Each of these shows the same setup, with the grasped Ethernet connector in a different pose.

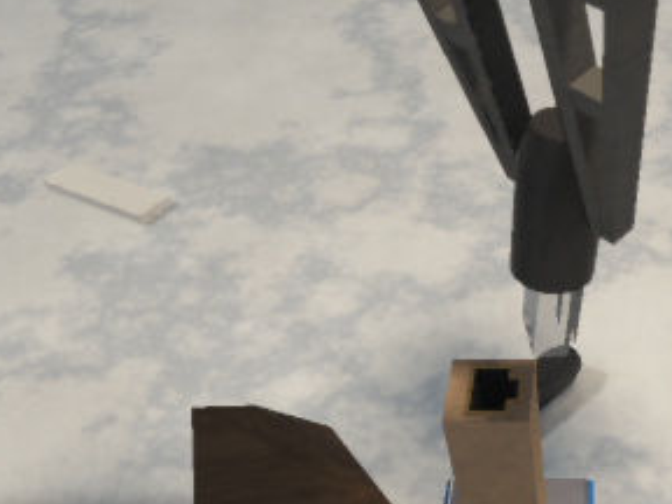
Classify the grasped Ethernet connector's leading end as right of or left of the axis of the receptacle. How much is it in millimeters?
11.8 mm right
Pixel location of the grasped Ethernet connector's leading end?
(544, 336)

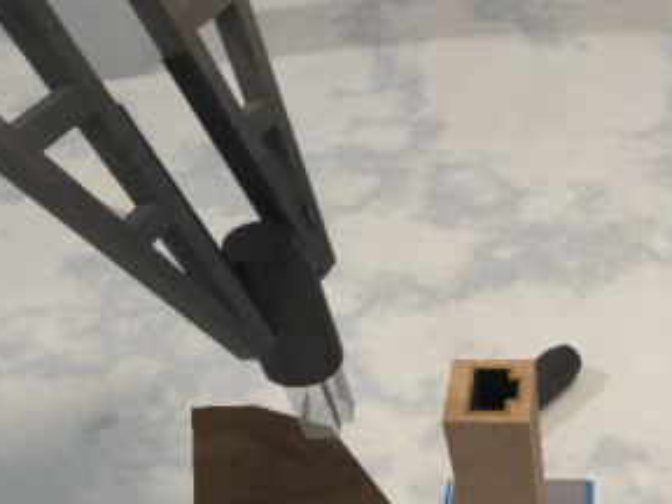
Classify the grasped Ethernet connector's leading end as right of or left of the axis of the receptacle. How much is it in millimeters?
32.6 mm left
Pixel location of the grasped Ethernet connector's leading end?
(326, 416)

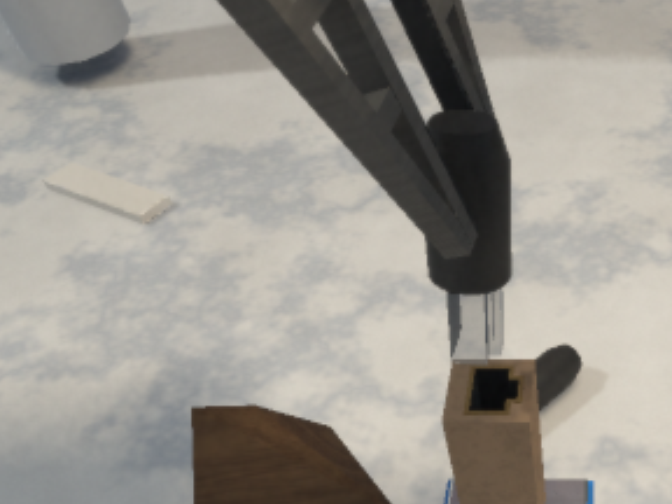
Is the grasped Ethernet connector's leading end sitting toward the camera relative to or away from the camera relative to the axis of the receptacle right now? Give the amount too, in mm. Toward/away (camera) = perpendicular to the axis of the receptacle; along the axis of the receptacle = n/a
0.2 mm toward
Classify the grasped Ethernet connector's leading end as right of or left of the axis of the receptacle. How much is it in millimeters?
1.8 mm left
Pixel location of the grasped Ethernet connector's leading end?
(473, 347)

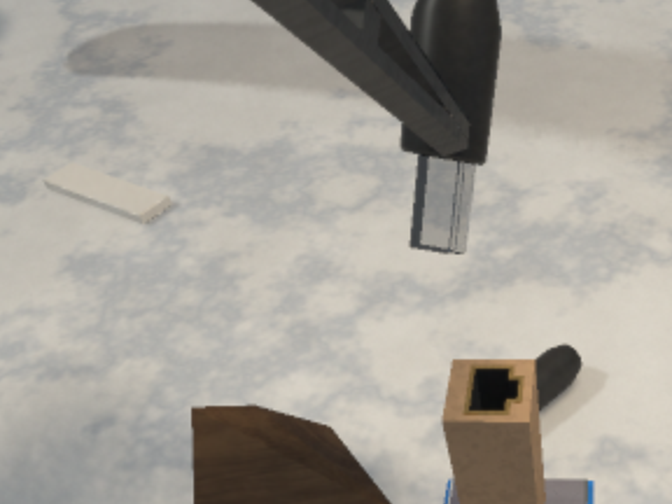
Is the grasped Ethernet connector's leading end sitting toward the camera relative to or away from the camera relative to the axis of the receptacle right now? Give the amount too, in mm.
6.7 mm away
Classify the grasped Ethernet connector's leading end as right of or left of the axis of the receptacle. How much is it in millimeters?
6.2 mm left
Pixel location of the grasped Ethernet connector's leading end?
(433, 248)

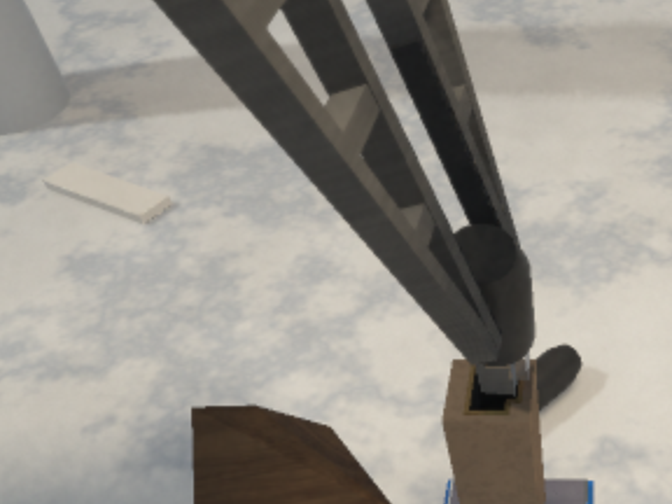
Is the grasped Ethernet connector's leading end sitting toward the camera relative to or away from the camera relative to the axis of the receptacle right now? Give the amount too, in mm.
1.4 mm away
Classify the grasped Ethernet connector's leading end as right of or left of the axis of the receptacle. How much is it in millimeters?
3.0 mm right
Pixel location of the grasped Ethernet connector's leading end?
(501, 367)

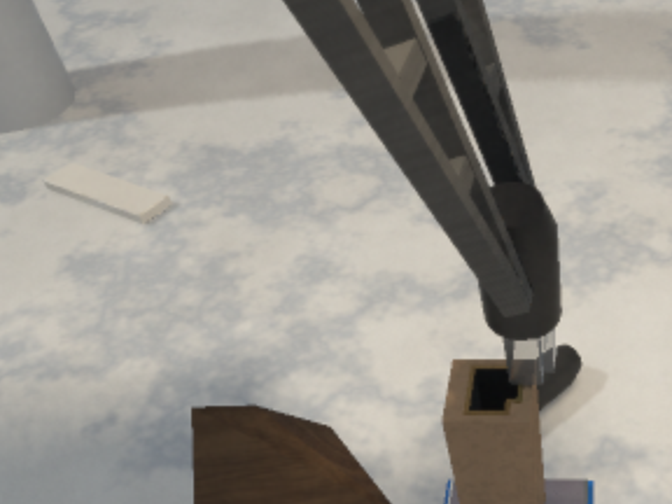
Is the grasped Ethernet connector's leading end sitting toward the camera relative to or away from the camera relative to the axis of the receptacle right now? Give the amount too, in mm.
5.5 mm away
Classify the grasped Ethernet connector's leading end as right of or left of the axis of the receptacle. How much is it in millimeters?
8.5 mm right
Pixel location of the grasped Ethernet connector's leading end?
(528, 361)

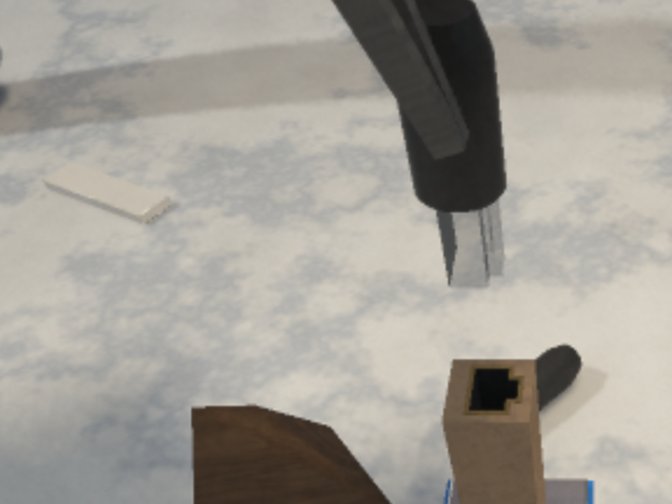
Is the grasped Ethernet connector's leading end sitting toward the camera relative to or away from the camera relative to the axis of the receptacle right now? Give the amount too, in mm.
0.0 mm
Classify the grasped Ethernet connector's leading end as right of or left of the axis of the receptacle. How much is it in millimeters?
0.0 mm
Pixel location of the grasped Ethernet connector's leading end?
(472, 268)

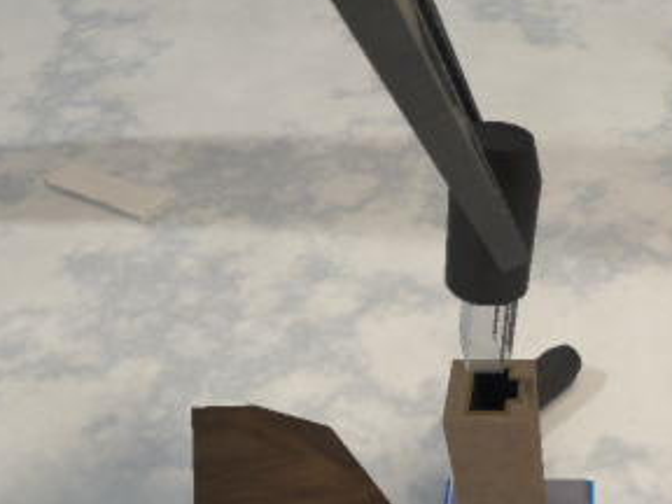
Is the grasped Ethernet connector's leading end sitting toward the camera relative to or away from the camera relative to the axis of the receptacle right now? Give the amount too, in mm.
1.8 mm toward
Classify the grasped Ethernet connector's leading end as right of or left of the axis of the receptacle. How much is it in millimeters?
0.8 mm left
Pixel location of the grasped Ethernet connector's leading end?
(480, 353)
